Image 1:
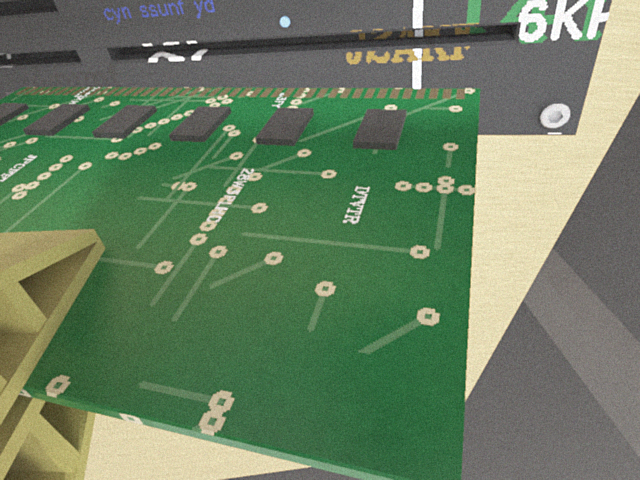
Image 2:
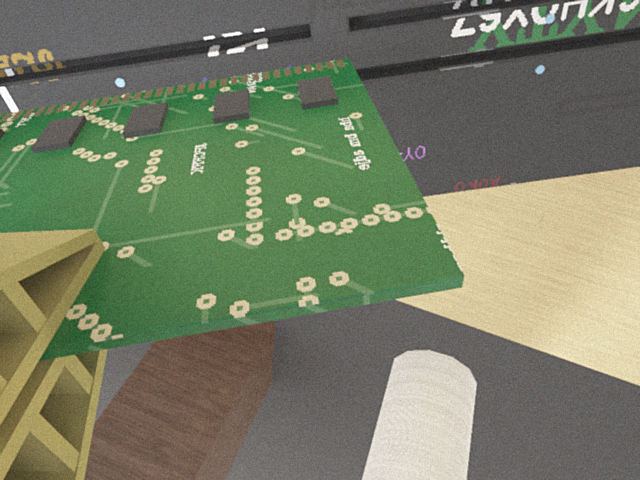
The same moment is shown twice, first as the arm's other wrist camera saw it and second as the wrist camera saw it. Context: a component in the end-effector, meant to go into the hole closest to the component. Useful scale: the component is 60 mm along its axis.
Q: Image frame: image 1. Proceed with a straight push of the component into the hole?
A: No. Swing the component's back end 3.3° right, pivoting on its leading end. Shift the component 0.69 cm right and 0.07 cm up in the image. Then push it straight in.
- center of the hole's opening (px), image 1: (289, 45)
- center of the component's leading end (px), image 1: (218, 91)
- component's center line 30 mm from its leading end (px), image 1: (123, 183)
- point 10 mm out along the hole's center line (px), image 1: (276, 62)
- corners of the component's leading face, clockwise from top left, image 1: (32, 86), (465, 87), (464, 97), (36, 93)
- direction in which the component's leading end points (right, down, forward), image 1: [0.27, -0.65, 0.71]
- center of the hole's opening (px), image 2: (111, 61)
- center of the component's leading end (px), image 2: (112, 99)
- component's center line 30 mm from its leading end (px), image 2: (64, 186)
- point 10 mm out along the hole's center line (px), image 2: (98, 77)
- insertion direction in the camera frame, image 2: [-0.07, -0.64, 0.76]
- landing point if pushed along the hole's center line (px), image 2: (141, 57)
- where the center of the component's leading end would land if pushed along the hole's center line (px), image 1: (259, 46)

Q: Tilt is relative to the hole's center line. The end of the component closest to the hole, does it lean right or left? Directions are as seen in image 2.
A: It leans left.

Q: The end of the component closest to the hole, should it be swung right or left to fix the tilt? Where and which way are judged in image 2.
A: It should be swung right.

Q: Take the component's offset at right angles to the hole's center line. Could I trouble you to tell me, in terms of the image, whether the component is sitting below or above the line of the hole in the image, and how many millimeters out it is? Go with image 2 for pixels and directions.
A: Above, 0.7 mm
